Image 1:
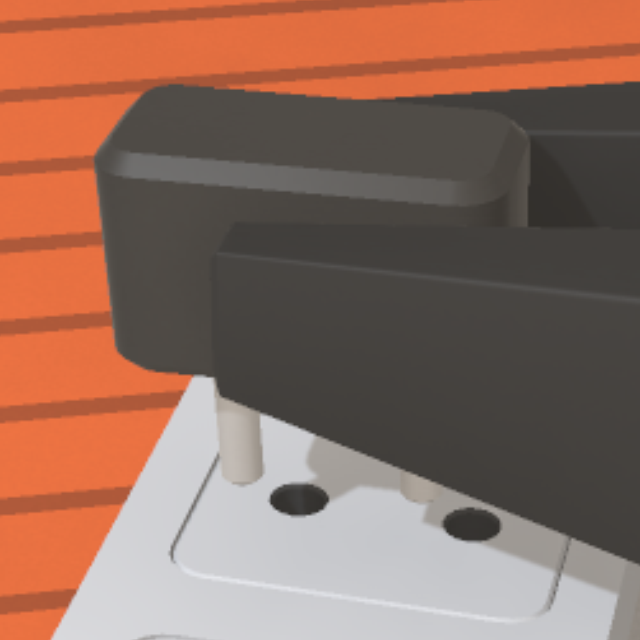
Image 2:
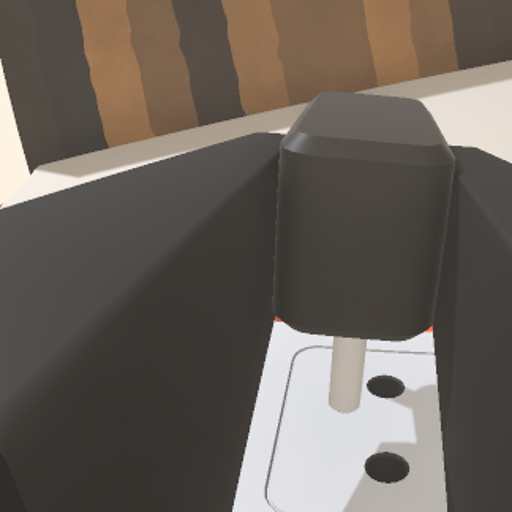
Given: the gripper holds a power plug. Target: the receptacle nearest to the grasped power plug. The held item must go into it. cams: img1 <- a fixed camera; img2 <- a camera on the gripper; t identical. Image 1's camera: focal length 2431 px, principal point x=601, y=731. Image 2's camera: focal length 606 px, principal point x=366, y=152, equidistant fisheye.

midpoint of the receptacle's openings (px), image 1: x=385, y=512
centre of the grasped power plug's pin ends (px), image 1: x=332, y=485
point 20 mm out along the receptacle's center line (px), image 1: x=388, y=350
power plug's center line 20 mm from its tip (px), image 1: x=322, y=313
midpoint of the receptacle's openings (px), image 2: x=386, y=423
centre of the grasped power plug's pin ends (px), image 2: x=346, y=369
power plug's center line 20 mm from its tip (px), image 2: x=357, y=249
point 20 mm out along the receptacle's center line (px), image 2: x=398, y=314
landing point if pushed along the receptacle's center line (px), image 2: x=344, y=403
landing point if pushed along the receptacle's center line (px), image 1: x=332, y=540
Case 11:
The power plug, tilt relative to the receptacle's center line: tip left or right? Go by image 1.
right
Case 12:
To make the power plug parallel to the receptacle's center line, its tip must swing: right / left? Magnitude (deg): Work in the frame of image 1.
3 deg left
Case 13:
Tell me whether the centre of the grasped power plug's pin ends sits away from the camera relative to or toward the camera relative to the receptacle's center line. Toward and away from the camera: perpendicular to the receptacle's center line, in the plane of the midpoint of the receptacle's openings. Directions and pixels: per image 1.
toward
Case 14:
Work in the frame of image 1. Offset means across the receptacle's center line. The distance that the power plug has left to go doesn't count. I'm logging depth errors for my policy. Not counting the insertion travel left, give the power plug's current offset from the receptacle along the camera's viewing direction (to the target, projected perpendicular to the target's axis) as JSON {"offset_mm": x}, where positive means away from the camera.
{"offset_mm": -5.5}
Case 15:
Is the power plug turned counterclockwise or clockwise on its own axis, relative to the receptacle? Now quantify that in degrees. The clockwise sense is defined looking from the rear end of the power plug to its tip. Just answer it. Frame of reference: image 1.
0 deg
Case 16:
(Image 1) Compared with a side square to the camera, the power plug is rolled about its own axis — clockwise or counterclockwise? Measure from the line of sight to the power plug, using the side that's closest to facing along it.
clockwise
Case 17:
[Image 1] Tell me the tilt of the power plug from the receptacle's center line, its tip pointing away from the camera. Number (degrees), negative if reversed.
-2
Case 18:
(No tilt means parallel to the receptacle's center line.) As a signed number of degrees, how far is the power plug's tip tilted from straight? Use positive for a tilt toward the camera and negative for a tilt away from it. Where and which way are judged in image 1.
+2°
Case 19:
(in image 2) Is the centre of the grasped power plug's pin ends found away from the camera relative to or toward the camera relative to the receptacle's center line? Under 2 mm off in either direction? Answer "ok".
away
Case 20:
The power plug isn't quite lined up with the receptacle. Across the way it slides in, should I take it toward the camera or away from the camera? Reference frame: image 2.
toward
